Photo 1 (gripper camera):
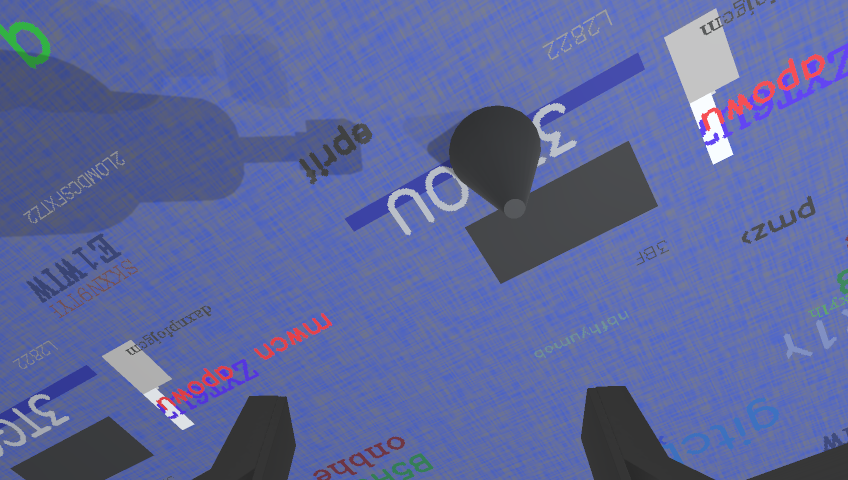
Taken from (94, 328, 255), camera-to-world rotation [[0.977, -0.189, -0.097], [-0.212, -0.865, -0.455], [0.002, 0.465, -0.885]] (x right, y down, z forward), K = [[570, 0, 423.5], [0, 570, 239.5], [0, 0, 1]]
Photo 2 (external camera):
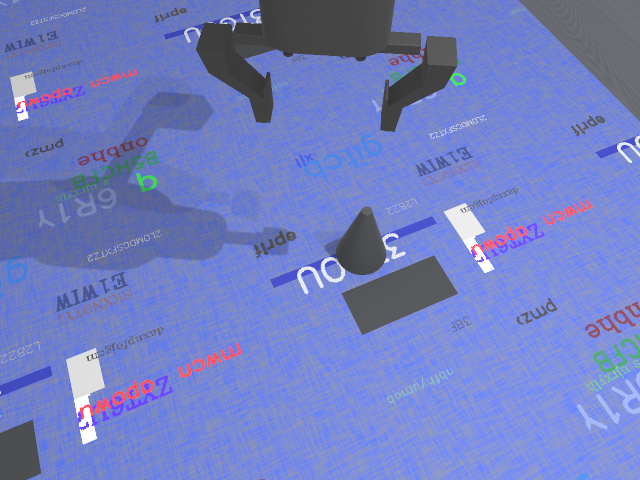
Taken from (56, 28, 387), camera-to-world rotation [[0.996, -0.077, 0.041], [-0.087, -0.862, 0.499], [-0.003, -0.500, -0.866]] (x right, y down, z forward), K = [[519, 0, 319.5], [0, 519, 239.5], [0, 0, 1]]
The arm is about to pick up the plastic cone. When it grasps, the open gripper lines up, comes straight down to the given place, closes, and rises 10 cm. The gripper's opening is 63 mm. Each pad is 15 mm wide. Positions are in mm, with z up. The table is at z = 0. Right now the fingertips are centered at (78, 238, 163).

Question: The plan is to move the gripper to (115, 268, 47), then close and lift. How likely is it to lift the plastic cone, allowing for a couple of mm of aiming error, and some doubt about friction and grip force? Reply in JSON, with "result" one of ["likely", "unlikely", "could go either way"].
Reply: {"result": "unlikely"}

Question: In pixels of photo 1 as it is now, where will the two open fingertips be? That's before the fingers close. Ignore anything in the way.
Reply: (427, 109) and (599, 103)

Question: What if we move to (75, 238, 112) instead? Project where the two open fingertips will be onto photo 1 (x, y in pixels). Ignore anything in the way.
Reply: (318, 293) and (530, 287)

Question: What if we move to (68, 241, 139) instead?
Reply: (273, 345) and (521, 338)
